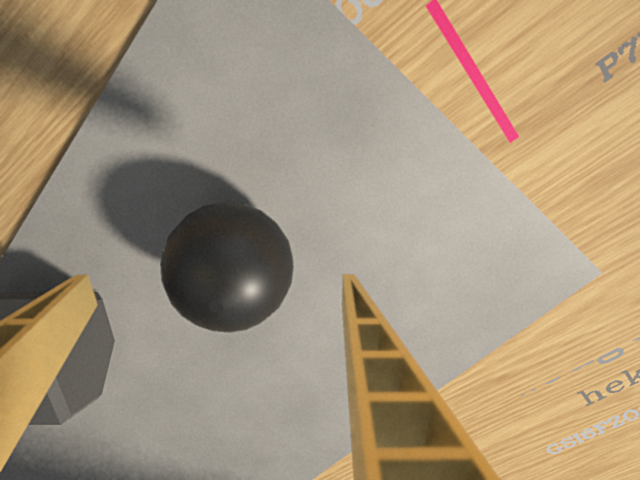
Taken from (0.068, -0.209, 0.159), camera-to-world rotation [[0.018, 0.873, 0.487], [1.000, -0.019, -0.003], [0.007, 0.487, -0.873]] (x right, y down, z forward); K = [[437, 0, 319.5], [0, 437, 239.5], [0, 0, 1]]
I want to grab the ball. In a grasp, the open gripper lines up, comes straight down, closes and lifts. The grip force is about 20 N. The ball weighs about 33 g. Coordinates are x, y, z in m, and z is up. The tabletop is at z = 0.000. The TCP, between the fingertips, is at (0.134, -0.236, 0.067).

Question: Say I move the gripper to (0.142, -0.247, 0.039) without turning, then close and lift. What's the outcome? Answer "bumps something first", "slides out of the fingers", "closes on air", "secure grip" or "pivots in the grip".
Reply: slides out of the fingers

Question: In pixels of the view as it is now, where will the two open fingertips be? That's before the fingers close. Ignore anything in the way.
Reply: (105, 262) and (304, 262)

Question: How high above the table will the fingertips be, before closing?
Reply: 0.039 m

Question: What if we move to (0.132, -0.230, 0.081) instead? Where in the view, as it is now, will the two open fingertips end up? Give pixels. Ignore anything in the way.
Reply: (89, 319) and (371, 318)

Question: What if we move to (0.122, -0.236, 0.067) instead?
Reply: (79, 250) and (342, 250)
